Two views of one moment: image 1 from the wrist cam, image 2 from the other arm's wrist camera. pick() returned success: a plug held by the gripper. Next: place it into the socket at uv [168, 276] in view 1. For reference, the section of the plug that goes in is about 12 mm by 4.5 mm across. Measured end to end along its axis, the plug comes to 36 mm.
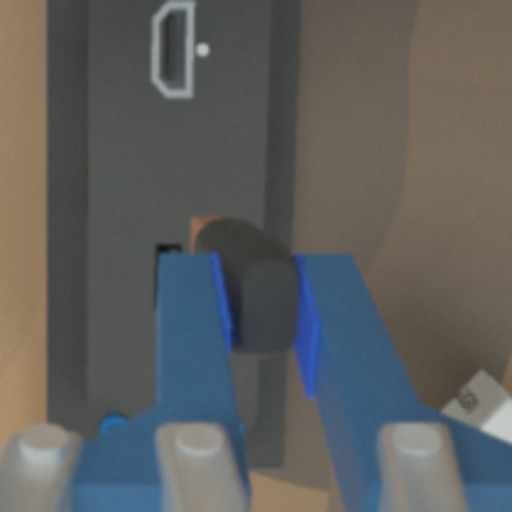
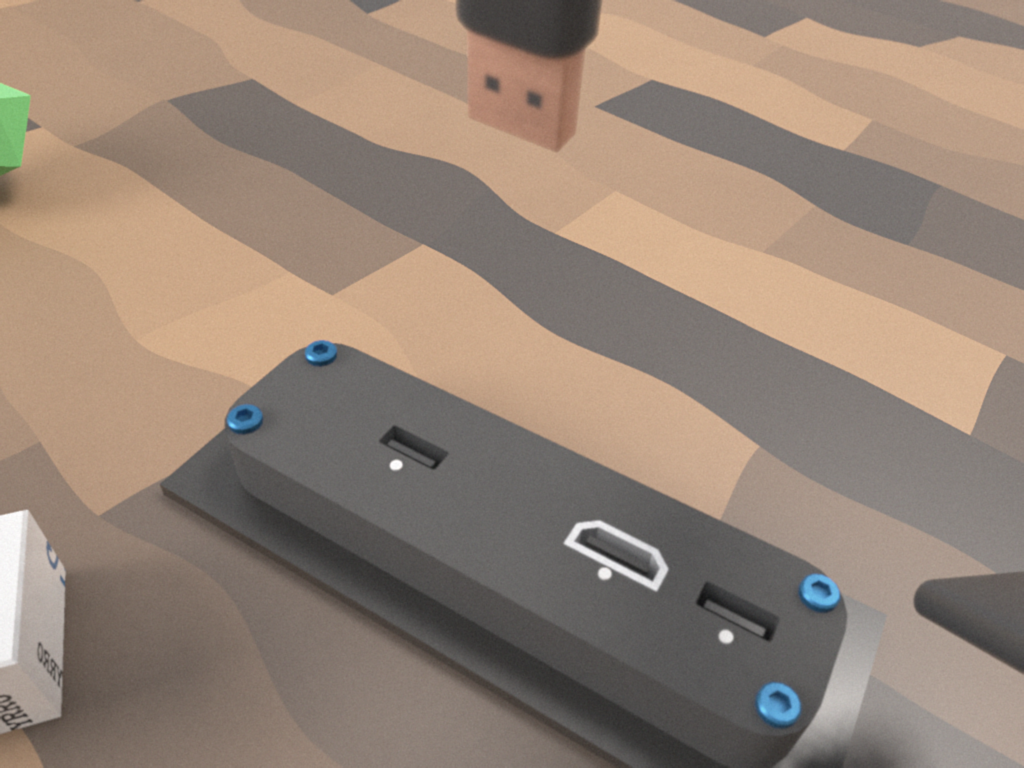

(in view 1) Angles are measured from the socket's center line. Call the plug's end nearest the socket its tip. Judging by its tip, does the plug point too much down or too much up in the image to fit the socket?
down

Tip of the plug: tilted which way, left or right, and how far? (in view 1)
7° to the left

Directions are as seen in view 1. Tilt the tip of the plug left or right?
Right

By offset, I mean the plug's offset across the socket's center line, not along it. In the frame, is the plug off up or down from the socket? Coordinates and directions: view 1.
up
